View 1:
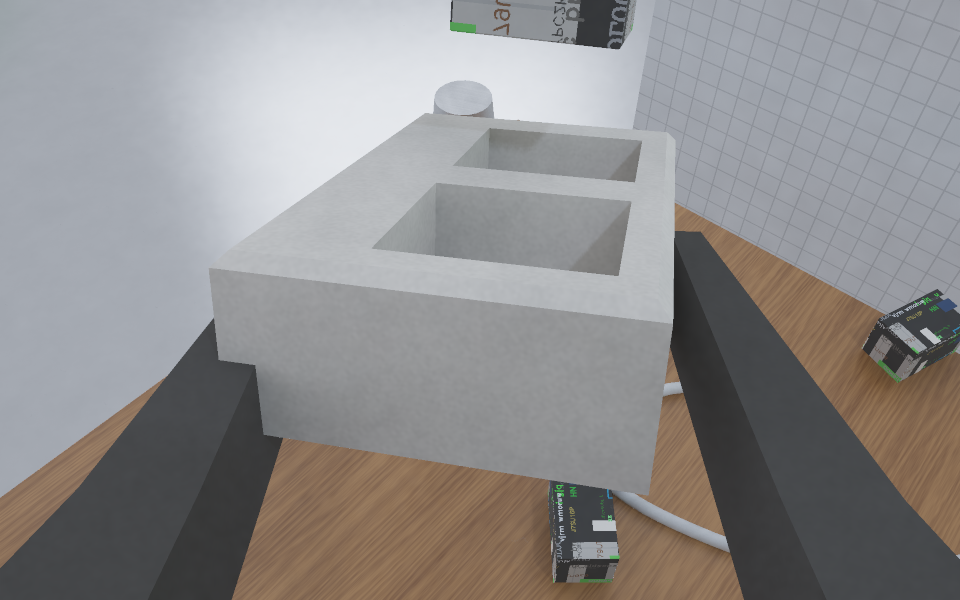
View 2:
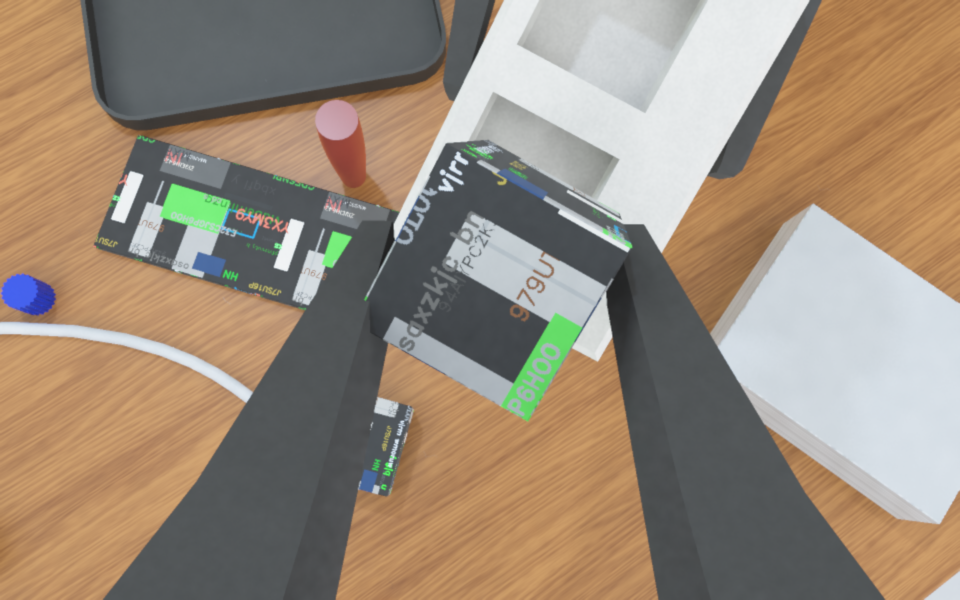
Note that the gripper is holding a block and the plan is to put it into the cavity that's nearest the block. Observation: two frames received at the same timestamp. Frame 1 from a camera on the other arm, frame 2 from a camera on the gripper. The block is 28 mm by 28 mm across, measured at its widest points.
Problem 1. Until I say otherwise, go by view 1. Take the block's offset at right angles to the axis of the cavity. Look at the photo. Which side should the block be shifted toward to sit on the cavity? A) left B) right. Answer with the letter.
B

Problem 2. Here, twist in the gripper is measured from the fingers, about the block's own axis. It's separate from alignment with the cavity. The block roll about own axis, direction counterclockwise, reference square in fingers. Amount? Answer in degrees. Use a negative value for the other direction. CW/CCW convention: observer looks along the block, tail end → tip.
-28

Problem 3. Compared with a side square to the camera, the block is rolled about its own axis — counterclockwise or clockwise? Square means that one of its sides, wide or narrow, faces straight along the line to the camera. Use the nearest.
clockwise

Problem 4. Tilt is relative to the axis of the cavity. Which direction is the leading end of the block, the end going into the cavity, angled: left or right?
left

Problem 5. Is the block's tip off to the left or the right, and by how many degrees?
The left, 2°

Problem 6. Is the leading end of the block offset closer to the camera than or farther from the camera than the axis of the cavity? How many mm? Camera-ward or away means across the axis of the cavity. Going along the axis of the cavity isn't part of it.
farther, 8 mm

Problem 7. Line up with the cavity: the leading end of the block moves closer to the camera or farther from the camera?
closer
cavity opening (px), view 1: (554,152)
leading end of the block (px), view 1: (547,30)
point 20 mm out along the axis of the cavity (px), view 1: (562,34)
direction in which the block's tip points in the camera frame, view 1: [-0.08, 0.90, 0.42]
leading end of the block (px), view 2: (517,241)
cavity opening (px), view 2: (522,189)
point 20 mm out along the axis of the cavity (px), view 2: (518,199)
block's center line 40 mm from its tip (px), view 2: (493,277)
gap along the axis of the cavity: 20 mm
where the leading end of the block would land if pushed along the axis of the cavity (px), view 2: (522,226)
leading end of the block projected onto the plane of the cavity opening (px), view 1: (540,141)
